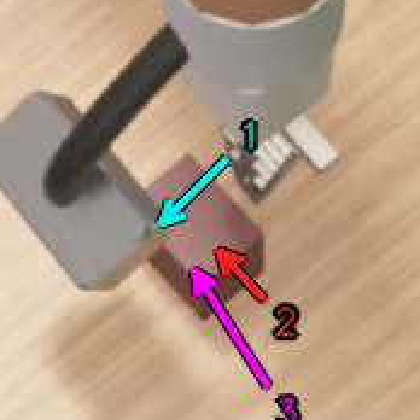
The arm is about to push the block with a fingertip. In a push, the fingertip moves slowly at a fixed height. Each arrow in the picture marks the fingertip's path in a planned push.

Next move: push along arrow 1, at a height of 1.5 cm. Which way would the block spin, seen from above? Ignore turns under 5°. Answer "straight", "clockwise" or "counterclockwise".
counterclockwise
